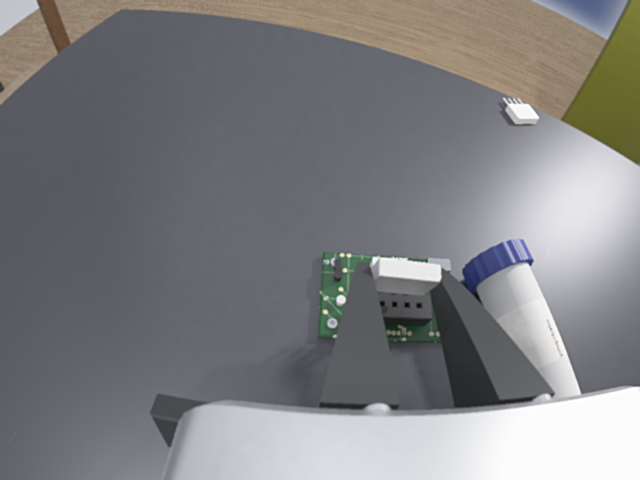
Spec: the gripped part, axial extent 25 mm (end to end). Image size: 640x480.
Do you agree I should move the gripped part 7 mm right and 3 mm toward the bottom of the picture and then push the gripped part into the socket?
No. Tilt the gripped part's back end 6 deg left and 5 deg toward the top of the picture, pivoting on its leading end. Then make that move, and push it straight in.
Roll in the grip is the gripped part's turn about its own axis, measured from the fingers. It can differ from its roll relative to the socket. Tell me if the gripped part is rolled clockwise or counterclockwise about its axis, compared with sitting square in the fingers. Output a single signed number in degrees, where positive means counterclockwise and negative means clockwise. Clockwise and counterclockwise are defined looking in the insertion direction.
0
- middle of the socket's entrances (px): [400, 304]
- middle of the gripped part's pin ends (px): [386, 292]
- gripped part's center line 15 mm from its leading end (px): [400, 279]
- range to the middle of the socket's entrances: 14.2 cm
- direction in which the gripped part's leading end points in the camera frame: [-0.16, 0.41, 0.90]
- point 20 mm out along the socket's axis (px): [415, 284]
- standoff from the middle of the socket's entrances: 6 mm
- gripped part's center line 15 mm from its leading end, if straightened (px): [395, 276]
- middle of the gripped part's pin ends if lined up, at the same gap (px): [404, 299]
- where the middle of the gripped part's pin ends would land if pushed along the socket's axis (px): [383, 297]
